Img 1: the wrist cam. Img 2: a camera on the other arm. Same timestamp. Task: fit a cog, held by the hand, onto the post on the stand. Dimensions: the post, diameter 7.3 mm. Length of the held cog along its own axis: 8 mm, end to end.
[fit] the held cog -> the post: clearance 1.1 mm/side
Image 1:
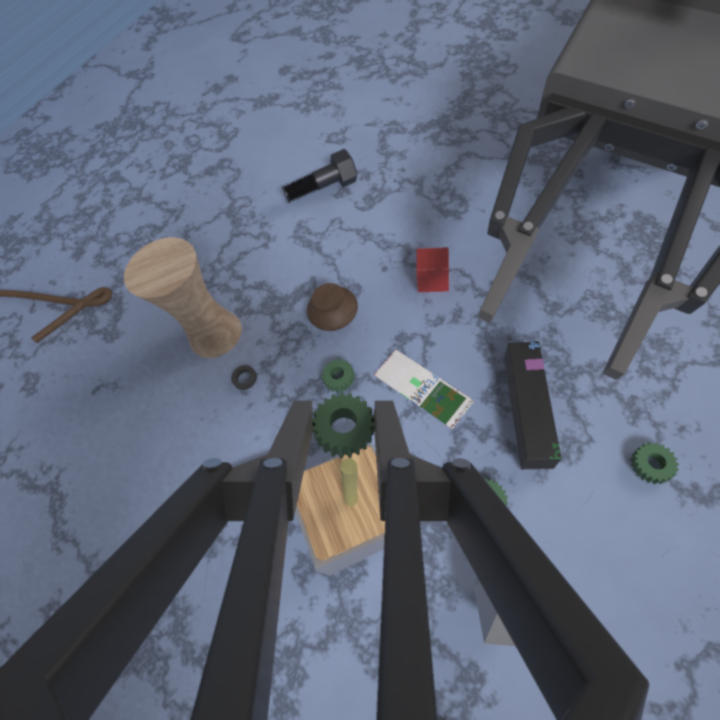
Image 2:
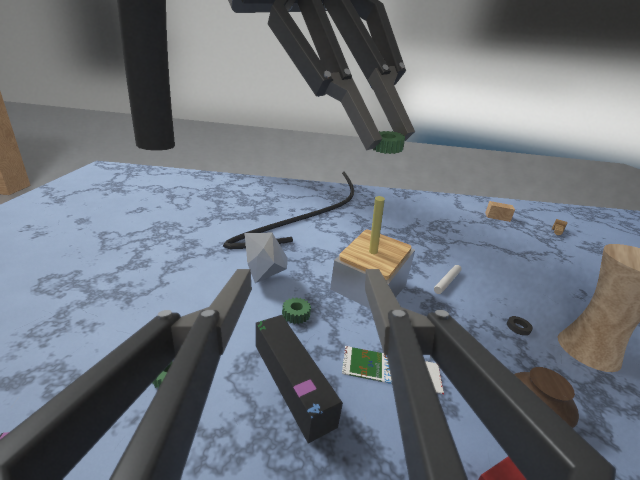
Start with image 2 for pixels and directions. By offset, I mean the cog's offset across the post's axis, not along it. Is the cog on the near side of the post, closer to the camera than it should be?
No
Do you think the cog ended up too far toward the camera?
No
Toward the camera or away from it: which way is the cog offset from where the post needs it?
Away
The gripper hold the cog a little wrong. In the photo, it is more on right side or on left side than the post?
Right side
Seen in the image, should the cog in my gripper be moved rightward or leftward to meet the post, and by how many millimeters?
Leftward, 0.7 mm
